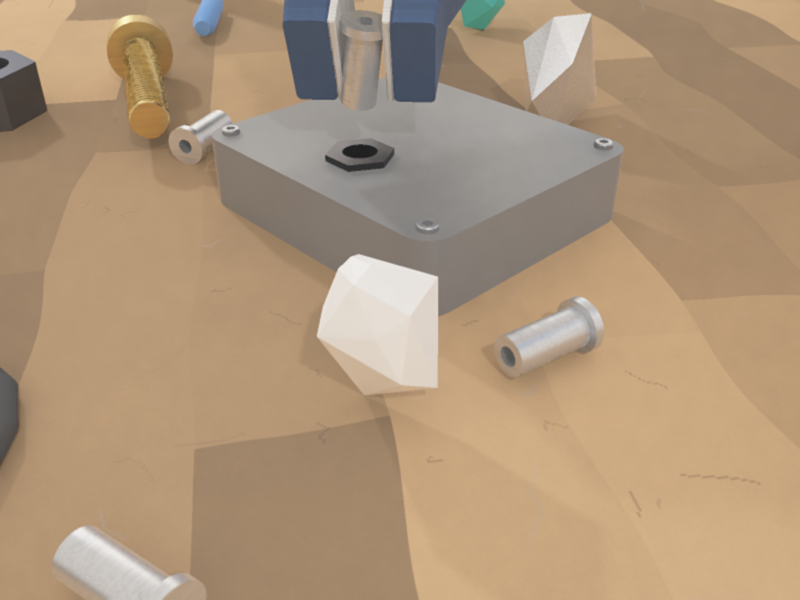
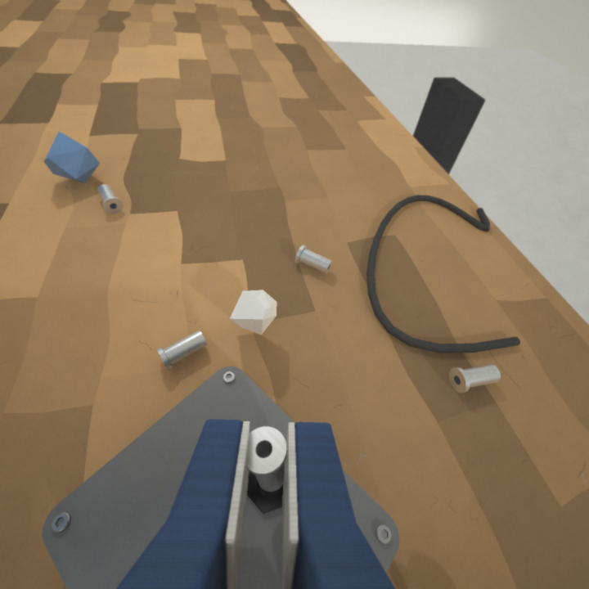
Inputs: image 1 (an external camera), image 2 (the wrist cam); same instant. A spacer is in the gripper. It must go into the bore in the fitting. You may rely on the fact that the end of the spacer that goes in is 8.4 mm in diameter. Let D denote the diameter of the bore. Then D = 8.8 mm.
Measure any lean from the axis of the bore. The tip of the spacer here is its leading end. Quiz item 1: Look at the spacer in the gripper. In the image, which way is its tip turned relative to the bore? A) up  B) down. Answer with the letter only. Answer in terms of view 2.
B
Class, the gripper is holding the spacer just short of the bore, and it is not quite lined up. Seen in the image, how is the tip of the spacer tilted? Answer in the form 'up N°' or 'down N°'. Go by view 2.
down 7.6°
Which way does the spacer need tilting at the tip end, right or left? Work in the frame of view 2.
Left
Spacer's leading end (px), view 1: (358,101)
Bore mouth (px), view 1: (359,151)
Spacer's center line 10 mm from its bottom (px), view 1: (362,61)
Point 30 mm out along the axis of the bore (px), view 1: (356,25)
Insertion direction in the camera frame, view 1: [0.00, 0.83, 0.55]
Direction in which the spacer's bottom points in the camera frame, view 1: [-0.11, 0.74, 0.66]
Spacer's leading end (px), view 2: (271,475)
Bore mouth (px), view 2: (270,481)
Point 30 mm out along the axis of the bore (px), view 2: (273,461)
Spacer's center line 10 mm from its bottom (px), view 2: (268,462)
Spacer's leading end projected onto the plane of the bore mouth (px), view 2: (270,482)
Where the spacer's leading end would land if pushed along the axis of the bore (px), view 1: (359,150)
